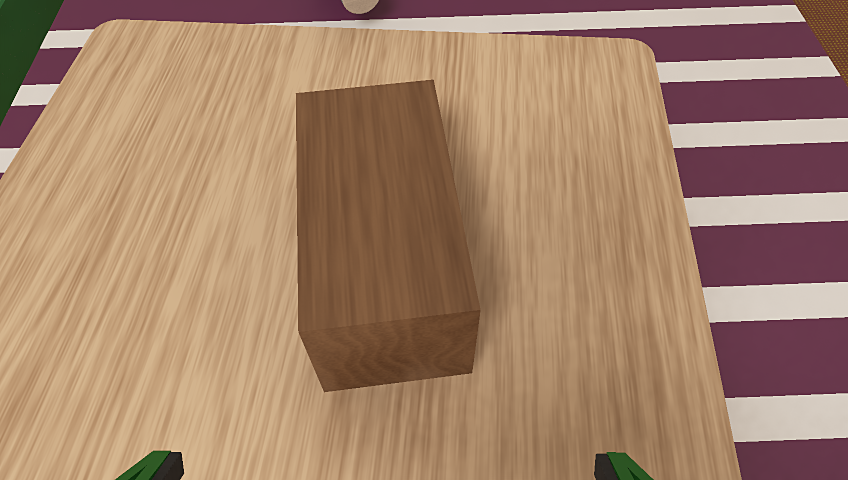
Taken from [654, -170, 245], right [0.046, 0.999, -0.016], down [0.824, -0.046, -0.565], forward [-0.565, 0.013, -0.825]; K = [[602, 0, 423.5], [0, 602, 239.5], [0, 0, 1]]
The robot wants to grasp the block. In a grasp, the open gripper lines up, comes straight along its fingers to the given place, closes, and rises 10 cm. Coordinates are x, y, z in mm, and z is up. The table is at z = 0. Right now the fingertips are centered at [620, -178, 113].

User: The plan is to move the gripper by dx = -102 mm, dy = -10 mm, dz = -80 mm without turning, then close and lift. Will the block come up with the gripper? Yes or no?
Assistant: Yes
